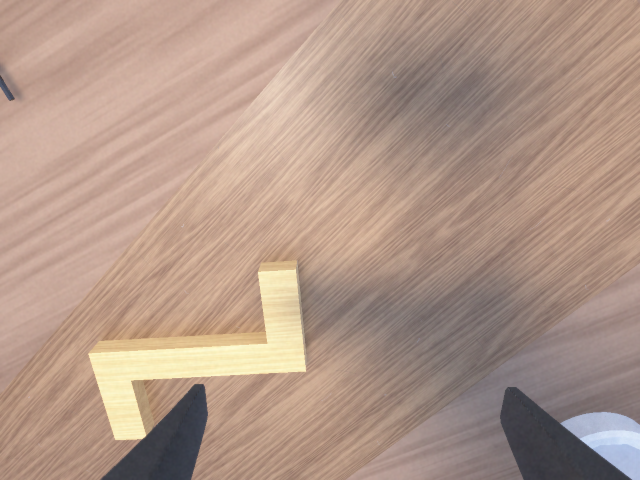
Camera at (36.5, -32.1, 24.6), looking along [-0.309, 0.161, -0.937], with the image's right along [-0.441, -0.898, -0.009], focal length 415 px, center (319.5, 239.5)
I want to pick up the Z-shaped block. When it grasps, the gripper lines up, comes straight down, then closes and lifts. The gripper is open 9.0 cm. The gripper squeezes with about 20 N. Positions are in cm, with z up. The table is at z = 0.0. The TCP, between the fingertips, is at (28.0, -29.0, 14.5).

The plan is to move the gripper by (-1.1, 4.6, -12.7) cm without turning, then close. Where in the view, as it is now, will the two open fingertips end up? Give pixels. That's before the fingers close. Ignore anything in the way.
(206, 293) and (352, 295)

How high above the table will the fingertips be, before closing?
1.8 cm

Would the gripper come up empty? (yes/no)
yes

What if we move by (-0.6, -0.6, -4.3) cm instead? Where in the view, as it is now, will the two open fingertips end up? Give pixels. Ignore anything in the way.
(255, 331) and (478, 333)

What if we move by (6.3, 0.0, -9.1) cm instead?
(186, 161) and (381, 162)

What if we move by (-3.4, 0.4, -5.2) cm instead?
(270, 376) and (471, 378)

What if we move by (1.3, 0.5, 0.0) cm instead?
(168, 374) and (472, 377)
